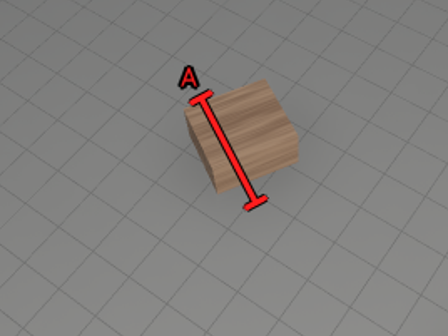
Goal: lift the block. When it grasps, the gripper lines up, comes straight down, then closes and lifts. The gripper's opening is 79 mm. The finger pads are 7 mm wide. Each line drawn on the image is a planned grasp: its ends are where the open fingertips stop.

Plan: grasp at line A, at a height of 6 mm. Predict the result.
It's held firmly, and lifts cleanly.
